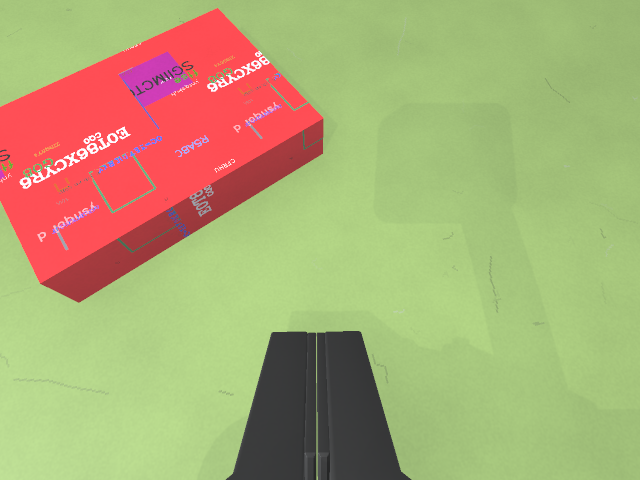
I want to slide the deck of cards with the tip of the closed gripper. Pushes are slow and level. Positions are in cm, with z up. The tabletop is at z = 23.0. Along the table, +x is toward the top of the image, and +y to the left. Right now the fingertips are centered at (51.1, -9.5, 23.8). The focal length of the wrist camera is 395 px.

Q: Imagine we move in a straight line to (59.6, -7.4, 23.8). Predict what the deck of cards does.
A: It slides, and turns counterclockwise by about 35° (seen from above).
